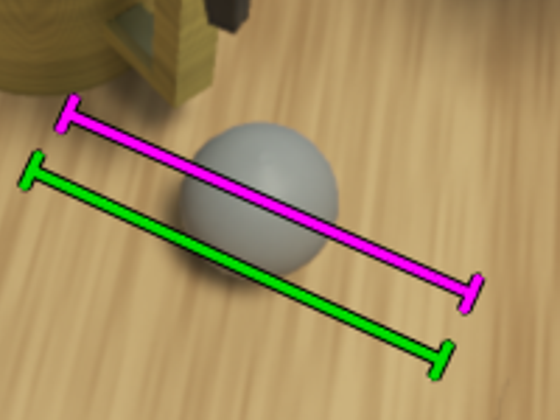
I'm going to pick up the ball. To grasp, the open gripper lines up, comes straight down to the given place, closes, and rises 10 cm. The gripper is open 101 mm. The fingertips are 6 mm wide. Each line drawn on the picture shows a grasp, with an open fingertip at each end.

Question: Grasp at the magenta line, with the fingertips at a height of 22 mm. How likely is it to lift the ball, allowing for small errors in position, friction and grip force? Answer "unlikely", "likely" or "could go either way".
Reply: likely
